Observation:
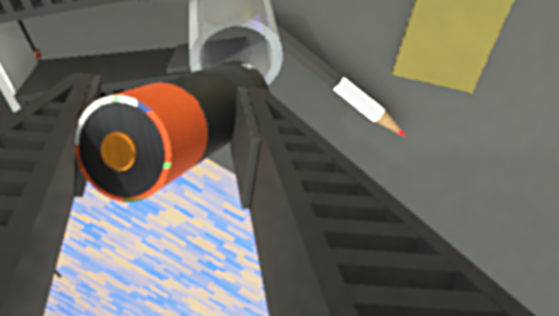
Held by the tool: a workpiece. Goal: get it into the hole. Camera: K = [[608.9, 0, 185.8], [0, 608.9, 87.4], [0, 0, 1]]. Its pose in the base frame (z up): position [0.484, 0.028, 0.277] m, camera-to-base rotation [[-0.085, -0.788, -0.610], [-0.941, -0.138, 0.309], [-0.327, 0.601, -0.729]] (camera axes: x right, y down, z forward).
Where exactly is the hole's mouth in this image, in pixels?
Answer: (236, 59)

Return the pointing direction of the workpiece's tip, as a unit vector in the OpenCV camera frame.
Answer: [0.39, -0.14, 0.91]

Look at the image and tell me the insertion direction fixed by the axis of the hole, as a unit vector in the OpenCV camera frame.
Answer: [0.00, -0.56, 0.83]

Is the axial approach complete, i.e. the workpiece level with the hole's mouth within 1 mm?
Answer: No

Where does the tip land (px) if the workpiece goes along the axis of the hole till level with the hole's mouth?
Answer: (233, 71)

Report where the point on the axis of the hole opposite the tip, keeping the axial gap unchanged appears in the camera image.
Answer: (239, 83)

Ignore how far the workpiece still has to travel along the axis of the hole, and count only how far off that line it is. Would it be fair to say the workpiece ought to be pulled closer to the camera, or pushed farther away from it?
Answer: pulled

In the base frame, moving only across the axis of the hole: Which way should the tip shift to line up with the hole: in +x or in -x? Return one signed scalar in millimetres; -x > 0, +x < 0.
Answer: -4

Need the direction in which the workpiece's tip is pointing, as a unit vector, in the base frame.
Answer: [-0.48, -0.07, -0.87]

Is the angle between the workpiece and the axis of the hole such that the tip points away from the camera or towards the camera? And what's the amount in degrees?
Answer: 29° away

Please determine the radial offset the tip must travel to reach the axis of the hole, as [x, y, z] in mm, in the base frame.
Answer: [4.4, -1.0, -0.6]

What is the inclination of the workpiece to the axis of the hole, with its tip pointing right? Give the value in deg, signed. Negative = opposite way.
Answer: 19

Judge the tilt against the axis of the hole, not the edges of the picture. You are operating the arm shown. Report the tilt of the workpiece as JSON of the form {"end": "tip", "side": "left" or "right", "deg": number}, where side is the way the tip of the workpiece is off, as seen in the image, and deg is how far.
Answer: {"end": "tip", "side": "right", "deg": 19}

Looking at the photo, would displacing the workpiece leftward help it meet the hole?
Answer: No

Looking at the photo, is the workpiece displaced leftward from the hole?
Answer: Yes

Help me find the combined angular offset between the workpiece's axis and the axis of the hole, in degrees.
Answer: 34
